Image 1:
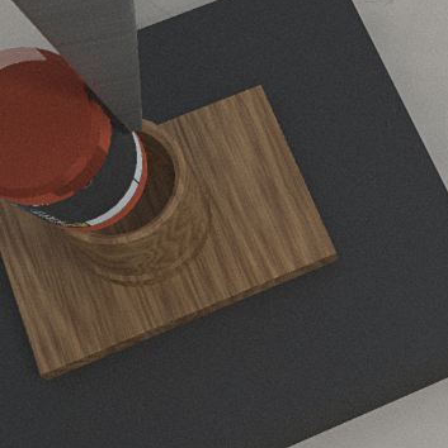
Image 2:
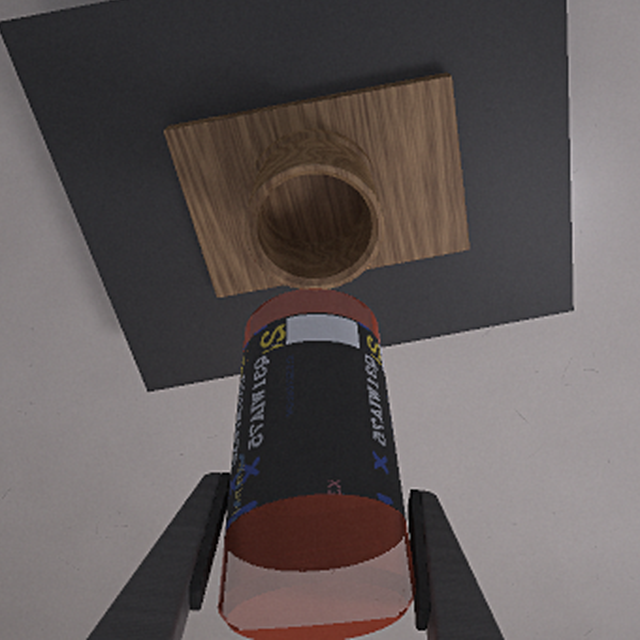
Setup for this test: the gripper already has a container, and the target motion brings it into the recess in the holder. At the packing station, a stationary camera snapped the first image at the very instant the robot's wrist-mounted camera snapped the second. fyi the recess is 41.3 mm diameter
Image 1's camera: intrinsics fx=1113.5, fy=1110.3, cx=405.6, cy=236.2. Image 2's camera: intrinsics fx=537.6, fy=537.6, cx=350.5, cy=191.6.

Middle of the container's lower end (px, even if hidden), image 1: (85, 170)
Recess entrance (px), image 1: (114, 178)
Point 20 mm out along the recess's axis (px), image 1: (99, 153)
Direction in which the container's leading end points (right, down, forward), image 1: [-0.05, 0.12, 0.99]
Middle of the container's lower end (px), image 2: (312, 329)
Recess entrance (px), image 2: (314, 230)
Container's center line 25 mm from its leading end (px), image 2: (313, 405)
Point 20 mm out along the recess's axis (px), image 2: (315, 258)
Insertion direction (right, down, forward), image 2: [-0.07, -0.37, 0.93]
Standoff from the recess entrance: 37 mm
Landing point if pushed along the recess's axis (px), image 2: (311, 266)
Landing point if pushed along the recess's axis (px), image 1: (116, 216)

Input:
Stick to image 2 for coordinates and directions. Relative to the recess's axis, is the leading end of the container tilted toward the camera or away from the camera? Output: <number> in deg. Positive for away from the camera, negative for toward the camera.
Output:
-15

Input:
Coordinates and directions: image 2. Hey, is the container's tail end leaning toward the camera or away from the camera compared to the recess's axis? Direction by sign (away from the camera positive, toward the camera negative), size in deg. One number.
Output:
15

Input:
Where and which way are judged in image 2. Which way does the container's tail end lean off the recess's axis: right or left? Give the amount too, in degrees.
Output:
Right, 1°

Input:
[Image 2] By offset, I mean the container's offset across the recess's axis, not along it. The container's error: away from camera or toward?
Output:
Away from the camera.

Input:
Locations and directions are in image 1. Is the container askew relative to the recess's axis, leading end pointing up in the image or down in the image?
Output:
Up

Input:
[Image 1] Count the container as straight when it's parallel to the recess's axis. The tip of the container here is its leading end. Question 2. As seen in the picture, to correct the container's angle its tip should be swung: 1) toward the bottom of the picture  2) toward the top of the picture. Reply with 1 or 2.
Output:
1
